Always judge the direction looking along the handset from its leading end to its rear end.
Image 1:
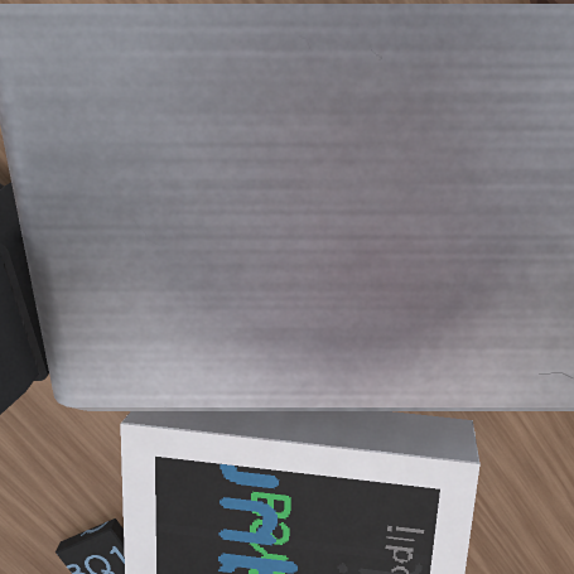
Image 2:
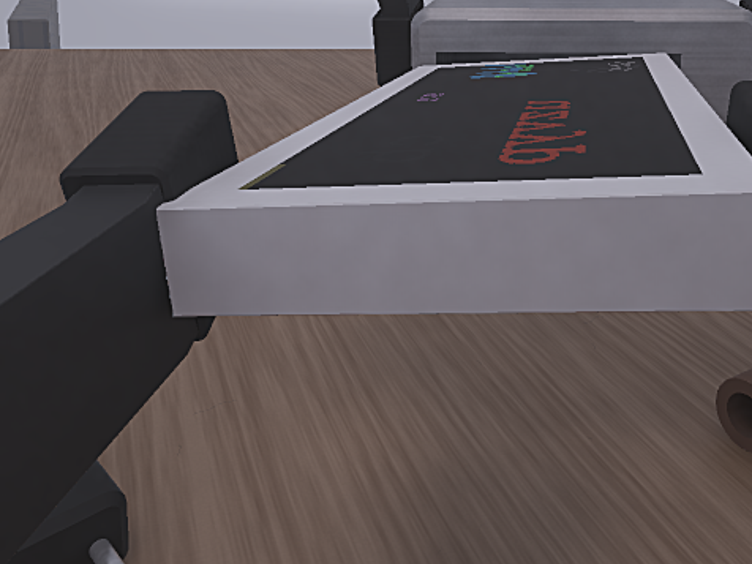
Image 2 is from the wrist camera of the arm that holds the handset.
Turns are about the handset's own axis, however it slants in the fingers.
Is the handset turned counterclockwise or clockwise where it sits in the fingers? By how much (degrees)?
clockwise, 3 deg
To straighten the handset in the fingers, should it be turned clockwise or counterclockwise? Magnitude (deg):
counterclockwise, 3 deg
